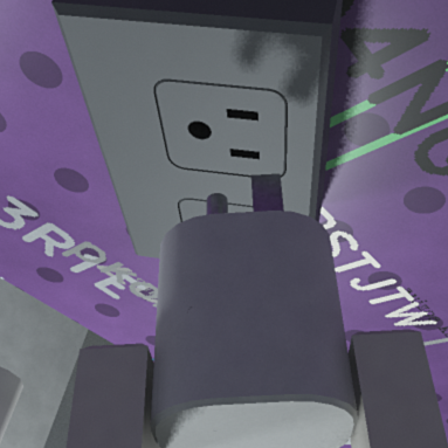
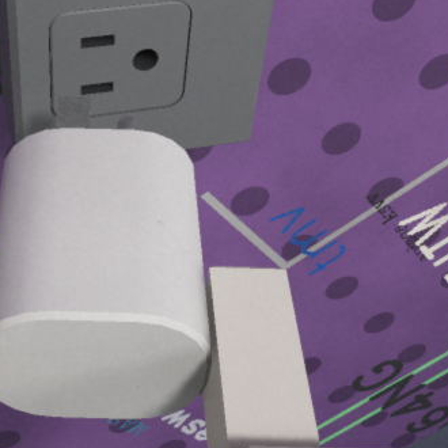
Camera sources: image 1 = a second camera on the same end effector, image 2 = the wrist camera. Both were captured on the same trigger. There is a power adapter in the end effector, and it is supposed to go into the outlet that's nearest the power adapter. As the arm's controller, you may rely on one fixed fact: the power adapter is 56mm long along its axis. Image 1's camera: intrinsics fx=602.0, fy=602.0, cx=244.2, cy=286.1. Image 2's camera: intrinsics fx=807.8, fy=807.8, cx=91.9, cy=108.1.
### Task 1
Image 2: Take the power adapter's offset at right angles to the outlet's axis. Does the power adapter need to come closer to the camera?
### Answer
No.

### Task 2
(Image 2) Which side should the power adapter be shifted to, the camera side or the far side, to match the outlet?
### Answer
The far side, 2.6 mm.

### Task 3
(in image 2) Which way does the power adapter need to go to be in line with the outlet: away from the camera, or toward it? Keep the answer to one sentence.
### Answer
It needs to go away from the camera.

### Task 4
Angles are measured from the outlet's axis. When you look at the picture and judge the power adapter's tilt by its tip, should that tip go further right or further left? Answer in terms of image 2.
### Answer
The tip should go further left.

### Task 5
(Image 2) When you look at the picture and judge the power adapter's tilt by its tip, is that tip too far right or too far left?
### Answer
The tip is too far right.

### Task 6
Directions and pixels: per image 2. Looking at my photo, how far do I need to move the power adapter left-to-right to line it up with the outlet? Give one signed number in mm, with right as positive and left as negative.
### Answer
+8.4 mm

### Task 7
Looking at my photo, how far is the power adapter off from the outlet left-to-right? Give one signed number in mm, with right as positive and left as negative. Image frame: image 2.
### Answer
-8.4 mm
